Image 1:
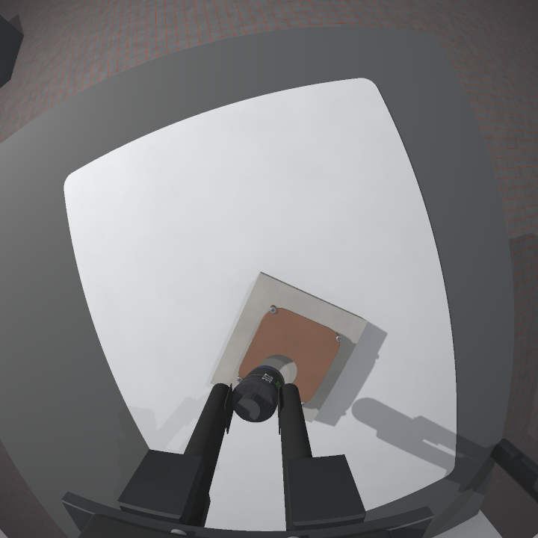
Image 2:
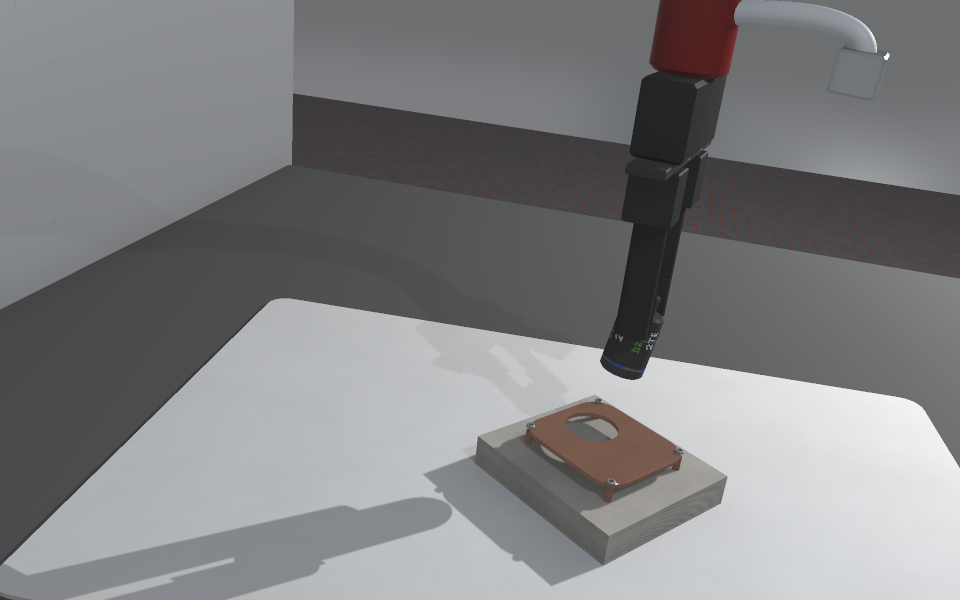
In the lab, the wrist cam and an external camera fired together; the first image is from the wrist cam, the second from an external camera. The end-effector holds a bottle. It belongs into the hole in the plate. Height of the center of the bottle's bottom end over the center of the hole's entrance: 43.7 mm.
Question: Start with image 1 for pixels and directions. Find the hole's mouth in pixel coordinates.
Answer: (277, 372)
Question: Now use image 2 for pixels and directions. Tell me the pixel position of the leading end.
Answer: (620, 370)
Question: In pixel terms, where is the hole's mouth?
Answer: (591, 426)
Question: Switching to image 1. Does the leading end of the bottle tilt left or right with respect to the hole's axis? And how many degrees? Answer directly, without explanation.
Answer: Right, 10°
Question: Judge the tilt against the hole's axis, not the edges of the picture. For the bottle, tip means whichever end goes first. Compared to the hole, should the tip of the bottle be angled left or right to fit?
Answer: Left.
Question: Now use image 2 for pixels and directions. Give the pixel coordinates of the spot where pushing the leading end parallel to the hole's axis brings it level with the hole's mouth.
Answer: (610, 424)
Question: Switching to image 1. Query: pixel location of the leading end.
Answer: (266, 383)
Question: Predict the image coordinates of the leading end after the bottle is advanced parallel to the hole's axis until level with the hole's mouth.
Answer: (266, 363)
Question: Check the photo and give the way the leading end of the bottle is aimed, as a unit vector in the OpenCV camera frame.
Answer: [0.18, 0.10, 0.98]
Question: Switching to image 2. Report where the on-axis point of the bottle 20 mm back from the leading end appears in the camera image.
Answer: (630, 344)
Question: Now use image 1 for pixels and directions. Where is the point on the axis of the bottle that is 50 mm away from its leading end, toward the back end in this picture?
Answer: (251, 405)
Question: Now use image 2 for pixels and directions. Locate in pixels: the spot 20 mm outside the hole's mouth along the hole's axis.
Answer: (595, 402)
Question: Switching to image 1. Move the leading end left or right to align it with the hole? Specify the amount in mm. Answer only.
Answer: Right, 10.1 mm
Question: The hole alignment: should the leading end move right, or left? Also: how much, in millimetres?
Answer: Right, 10.1 mm
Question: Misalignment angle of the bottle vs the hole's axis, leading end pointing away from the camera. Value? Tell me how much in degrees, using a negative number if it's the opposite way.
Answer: 9
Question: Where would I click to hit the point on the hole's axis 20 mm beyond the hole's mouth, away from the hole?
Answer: (278, 381)
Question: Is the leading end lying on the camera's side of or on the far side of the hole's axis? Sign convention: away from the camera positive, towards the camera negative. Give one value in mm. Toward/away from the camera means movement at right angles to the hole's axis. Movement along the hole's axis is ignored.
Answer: -10.5
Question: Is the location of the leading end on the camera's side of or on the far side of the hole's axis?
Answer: Camera's side
